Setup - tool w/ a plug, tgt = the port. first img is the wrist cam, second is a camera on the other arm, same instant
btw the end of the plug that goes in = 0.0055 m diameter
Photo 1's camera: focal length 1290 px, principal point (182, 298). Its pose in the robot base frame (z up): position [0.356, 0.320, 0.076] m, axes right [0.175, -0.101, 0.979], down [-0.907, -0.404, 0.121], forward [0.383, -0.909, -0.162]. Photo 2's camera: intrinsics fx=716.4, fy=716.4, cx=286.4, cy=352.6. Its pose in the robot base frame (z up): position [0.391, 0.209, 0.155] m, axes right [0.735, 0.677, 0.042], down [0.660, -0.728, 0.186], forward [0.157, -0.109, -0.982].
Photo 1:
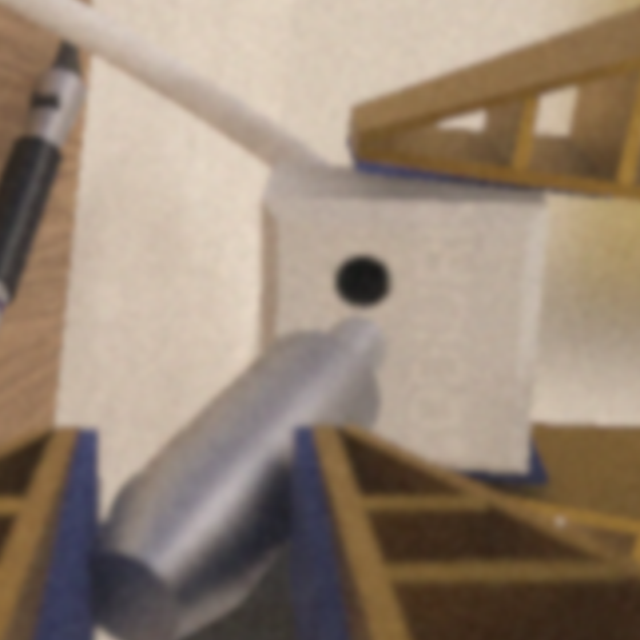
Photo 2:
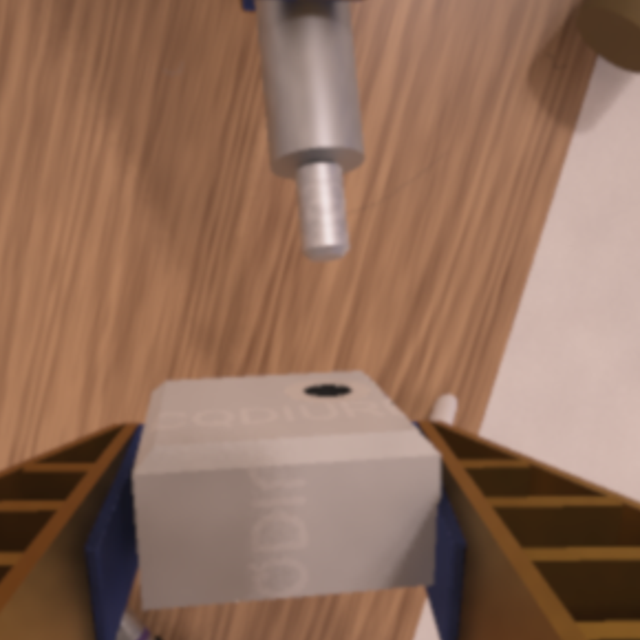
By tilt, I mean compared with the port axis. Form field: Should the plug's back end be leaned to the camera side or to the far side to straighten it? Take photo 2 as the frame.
The back end should be leaned 17° to the camera side.
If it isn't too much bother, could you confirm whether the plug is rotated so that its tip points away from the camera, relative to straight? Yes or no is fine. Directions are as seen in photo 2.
No
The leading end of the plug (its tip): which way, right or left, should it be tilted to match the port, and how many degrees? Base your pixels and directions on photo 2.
Left, 5°
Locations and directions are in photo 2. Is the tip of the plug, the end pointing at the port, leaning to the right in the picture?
Yes
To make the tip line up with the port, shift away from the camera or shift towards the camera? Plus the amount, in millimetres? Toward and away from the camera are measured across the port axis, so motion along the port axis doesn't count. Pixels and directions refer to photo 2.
Away, 0.4 mm
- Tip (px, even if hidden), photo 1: (361, 341)
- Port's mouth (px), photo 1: (362, 281)
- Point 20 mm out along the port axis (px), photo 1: (355, 357)
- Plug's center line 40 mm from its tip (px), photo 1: (154, 573)
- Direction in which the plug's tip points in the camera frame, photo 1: [0.45, -0.35, 0.82]
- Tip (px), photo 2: (326, 257)
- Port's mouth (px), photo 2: (327, 390)
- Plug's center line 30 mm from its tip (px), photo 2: (302, 7)
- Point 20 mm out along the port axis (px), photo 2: (325, 221)
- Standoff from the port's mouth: 15.9 mm
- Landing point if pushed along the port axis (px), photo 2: (327, 391)
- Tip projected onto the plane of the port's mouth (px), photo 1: (366, 282)
